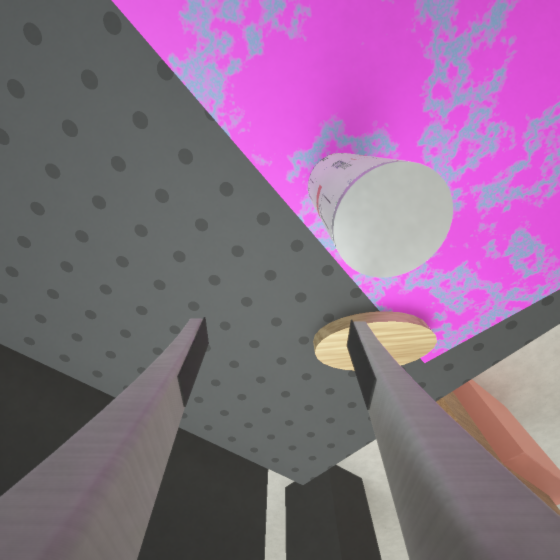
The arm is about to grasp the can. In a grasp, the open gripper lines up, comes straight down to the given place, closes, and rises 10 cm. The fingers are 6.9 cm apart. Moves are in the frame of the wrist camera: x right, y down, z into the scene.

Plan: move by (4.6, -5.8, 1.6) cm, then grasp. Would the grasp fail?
No.
